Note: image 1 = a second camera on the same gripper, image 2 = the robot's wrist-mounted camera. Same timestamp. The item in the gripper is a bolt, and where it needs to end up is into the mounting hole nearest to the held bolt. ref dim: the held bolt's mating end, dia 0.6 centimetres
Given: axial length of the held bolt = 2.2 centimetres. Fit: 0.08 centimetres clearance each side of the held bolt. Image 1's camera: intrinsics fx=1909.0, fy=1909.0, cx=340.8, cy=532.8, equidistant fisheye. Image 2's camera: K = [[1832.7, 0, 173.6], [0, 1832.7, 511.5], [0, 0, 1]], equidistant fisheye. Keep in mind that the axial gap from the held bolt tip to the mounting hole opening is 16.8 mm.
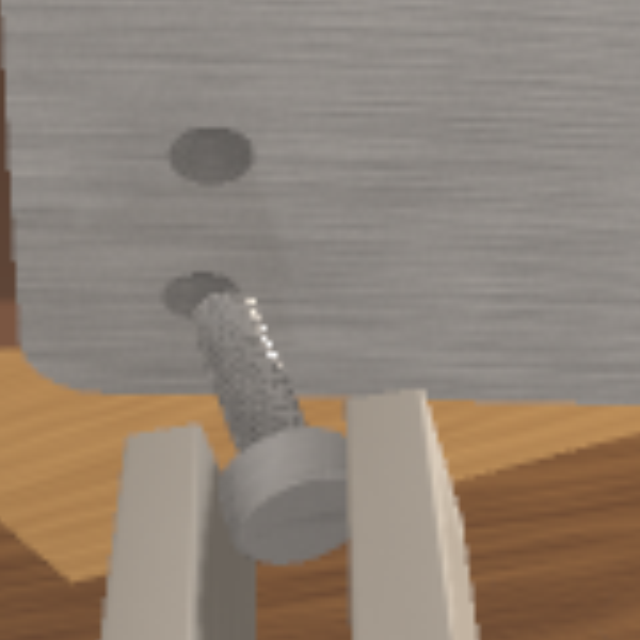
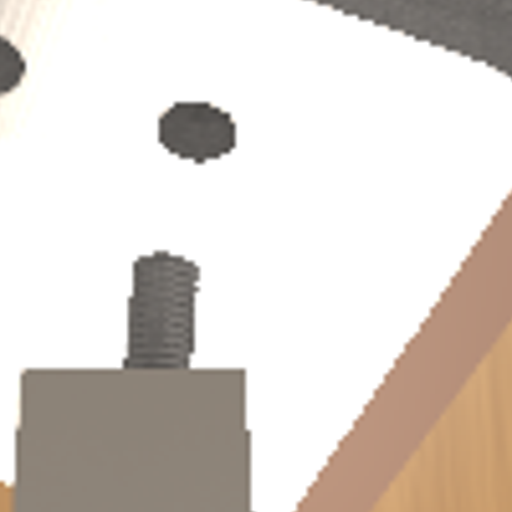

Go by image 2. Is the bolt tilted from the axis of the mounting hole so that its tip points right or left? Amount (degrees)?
Left, 3 degrees

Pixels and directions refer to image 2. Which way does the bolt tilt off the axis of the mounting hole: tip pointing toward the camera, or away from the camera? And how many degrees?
Toward, 16 degrees

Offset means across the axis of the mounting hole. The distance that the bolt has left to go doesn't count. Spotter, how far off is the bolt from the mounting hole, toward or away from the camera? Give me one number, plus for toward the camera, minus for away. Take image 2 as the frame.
-0.8 mm

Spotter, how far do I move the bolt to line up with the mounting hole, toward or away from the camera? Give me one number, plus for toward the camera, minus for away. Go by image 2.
+0.8 mm

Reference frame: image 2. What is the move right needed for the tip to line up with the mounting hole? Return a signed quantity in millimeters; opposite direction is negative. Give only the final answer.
1.1

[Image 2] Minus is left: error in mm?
-1.1 mm
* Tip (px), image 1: (223, 314)
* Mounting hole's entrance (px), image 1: (211, 155)
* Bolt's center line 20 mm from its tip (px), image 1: (295, 498)
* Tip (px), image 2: (166, 267)
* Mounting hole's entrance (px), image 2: (197, 132)
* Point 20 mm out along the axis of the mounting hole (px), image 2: (176, 289)
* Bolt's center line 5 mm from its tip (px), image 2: (161, 319)
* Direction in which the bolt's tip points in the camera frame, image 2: [0.07, -0.93, 0.35]
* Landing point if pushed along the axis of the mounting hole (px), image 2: (184, 136)
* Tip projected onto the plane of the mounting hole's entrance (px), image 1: (222, 162)

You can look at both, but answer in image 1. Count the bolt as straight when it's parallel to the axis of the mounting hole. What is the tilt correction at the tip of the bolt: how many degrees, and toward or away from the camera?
6° toward the camera

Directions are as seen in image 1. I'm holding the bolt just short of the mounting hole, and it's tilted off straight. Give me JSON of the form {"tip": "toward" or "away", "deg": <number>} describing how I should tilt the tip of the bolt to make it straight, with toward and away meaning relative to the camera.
{"tip": "toward", "deg": 6}
